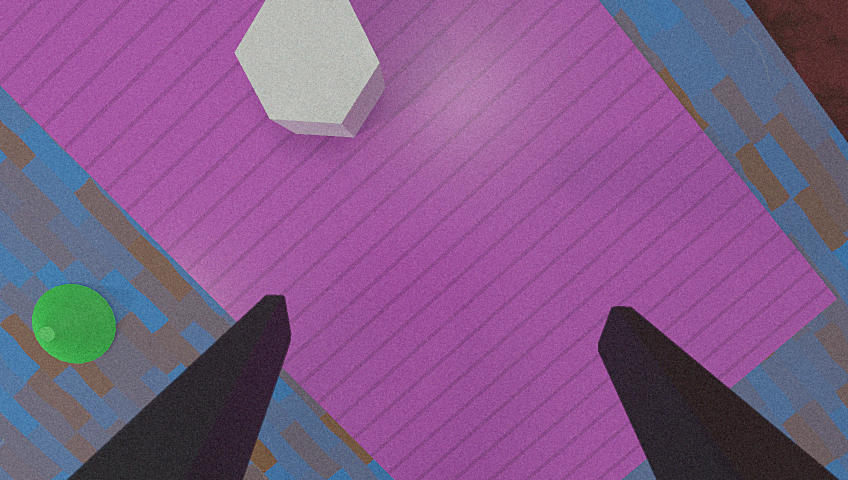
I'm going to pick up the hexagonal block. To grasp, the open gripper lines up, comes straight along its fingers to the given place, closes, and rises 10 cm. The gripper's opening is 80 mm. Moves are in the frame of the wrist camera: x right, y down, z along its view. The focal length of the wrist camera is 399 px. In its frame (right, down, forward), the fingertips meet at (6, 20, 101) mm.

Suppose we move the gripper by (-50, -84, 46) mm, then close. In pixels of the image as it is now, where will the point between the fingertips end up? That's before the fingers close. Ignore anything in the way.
(304, 66)

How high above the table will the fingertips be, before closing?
44 mm

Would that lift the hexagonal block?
No.
